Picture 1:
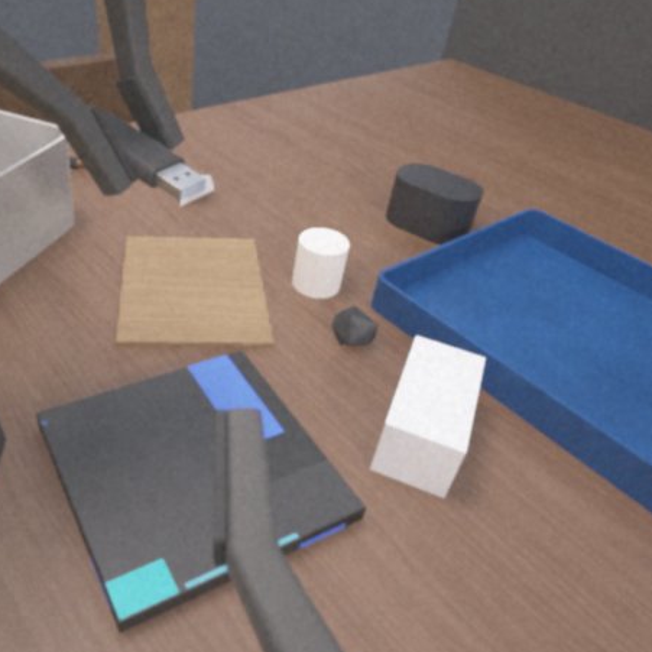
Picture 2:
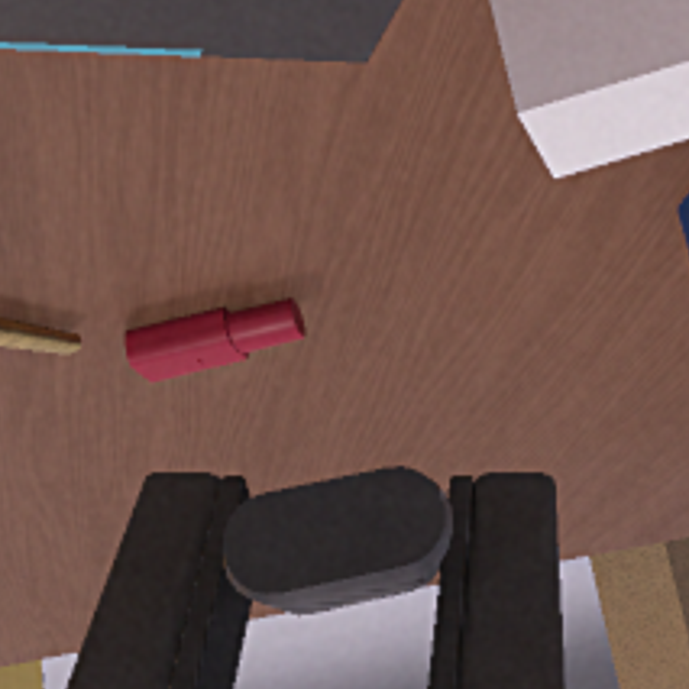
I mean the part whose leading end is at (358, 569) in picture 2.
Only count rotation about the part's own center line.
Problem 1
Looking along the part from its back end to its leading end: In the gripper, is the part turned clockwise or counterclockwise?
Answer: Counterclockwise
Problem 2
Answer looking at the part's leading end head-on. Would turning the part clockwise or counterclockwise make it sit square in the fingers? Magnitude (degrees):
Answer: Counterclockwise, 13 degrees
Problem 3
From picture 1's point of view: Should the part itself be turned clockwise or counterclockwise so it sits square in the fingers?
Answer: Counterclockwise
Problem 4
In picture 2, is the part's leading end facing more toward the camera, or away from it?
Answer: Away
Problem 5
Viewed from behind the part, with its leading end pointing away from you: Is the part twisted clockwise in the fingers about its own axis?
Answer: No
